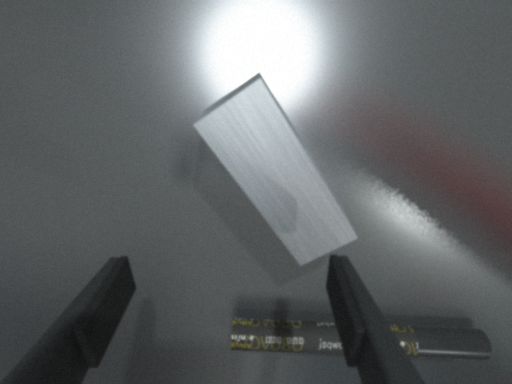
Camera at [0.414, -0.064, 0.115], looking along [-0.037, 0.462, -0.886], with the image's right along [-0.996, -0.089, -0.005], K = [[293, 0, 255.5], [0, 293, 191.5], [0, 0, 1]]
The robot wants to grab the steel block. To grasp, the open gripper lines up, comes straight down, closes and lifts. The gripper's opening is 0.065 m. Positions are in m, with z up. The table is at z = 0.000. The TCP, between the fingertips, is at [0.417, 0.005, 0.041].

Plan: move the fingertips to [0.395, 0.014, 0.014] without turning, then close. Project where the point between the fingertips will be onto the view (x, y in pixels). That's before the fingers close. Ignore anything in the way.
[285, 245]

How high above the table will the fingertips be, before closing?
0.014 m

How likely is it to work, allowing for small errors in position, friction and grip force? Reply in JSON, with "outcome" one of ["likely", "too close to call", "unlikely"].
{"outcome": "unlikely"}

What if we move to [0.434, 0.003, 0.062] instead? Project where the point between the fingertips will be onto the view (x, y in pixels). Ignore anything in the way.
[160, 315]

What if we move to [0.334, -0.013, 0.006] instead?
[436, 194]

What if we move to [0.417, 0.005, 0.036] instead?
[230, 261]

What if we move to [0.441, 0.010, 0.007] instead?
[182, 220]

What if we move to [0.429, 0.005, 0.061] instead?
[181, 320]
